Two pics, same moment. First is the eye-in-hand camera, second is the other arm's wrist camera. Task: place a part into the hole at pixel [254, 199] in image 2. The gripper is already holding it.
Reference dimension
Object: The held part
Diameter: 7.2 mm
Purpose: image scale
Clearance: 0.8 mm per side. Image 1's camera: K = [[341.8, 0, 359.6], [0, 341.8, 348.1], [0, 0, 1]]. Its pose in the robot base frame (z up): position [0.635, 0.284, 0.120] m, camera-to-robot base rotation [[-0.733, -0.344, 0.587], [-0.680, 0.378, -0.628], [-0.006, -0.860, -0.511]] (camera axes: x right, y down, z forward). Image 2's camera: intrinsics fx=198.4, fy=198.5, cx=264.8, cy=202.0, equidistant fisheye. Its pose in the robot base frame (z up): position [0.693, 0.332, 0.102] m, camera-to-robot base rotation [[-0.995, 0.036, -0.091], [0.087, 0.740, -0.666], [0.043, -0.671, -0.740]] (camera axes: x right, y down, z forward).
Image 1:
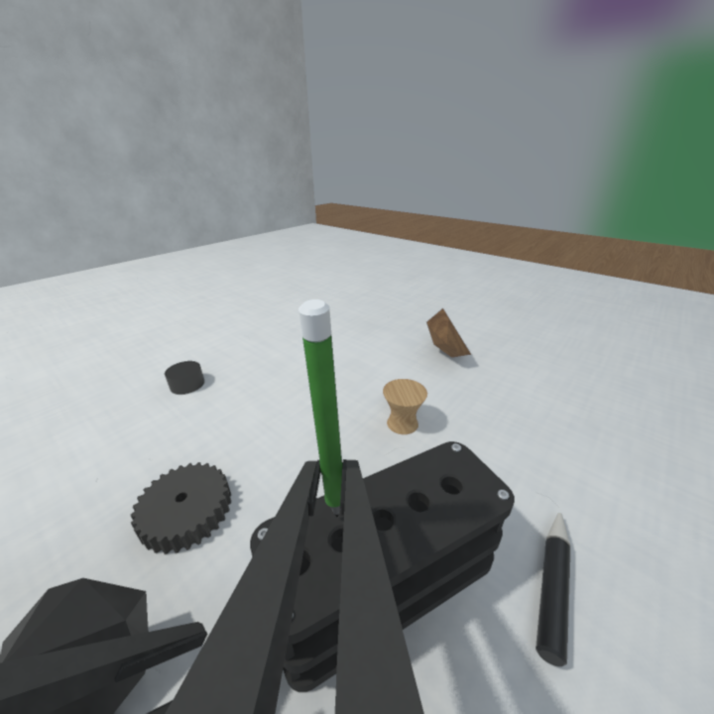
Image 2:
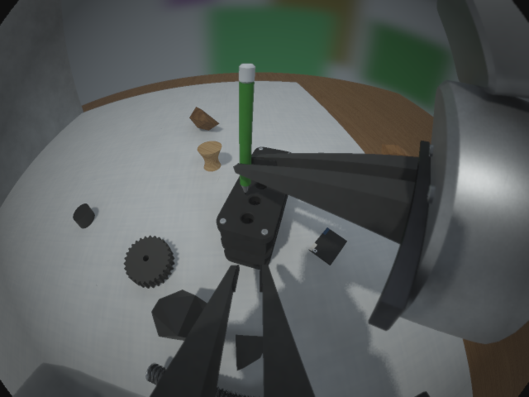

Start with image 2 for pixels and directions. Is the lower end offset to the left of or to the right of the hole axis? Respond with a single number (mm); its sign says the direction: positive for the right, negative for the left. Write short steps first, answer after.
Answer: Lower end at x=245, y=194, hole at x=254, y=199
Gap along the axis ≈ 1.9 mm
Pushed straight in, it lands at x=245, y=196
Its miss has a component of 9.4 px to the left
Scale that way ≈ 1.4 px/mm
Offset = 9.4 / 1.4 = 6.7 mm
Answer: -6.7

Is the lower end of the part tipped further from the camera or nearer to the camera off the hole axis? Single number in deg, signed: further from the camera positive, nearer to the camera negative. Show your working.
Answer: If it were straight, the part would be seen about 45° from end-on
It's seen about 42° from end-on
Its top leans 45 - 42 = 3° nearer to the camera, so its lower end points further from the camera
Answer: +3

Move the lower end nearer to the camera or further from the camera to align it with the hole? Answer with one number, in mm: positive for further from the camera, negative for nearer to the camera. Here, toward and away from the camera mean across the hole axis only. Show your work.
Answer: Image 2: lower end at x=245, y=194, hole at x=254, y=199
Image 1: lower end at x=337, y=516, hole at x=342, y=538
Let g be the gap along the axis, d the offset away from image 2's camera, and s the offset to the right in image 2
s ≈ -6.7 mm
In image 2 it looks 3.9 mm out along the axis: 0.68 g + 0.73 d + 0.03 s = 3.9
In image 1 it looks -1.5 mm across the axis (right is positive): 0.77 d + 0.64 s = -1.5
Solving: g = 2.1 mm, d = 3.6 mm
Answer: -3.6

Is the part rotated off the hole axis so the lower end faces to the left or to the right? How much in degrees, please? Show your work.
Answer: Lower end at x=245, y=194
50 mm back along its center line: x=245, y=133
If it were straight, that would be at x=243, y=131
The difference has a component of 2.1 px to the right
At about 1.83 px/mm, that's 2.1 / 1.83 = 1.1 mm
Its top leans asin(1.1 / 50) = 1° that way, so its lower end points to the left
Answer: 1° left

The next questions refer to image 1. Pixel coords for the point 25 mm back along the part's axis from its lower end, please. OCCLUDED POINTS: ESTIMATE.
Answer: x=332, y=474

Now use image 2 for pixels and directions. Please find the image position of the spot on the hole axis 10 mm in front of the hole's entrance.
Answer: x=255, y=189

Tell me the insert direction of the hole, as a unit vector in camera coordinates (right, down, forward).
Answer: [-0.04, 0.67, 0.74]

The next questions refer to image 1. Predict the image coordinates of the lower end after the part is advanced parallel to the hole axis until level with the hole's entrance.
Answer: x=337, y=519
